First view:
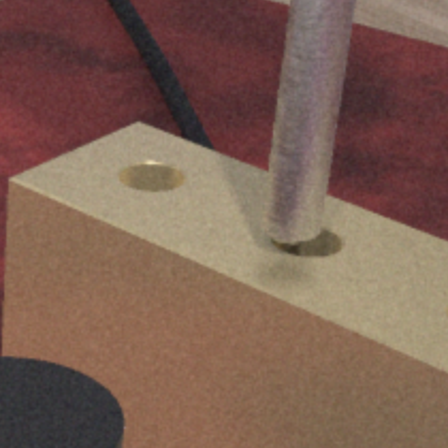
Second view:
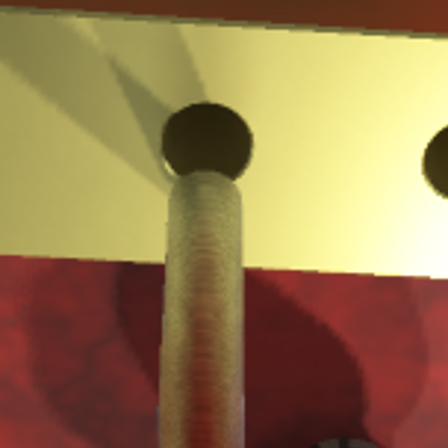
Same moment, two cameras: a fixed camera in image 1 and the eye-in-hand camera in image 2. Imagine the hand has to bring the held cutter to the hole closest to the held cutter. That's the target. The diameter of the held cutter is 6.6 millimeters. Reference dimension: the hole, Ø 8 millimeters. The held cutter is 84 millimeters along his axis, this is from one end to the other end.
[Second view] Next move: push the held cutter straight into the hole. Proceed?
Not yet. Move the held cutter 0.4 cm toward the viewer. Then push it straight in.
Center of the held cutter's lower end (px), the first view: [290, 233]
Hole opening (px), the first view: [307, 239]
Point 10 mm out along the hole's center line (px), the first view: [319, 160]
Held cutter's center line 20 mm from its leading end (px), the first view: [313, 65]
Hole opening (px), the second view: [206, 146]
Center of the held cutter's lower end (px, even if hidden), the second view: [205, 199]
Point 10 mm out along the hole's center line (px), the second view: [205, 212]
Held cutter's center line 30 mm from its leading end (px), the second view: [200, 425]
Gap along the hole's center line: 0.2 cm
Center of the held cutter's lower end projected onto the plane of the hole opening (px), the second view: [205, 184]
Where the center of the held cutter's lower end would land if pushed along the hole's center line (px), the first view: [287, 251]
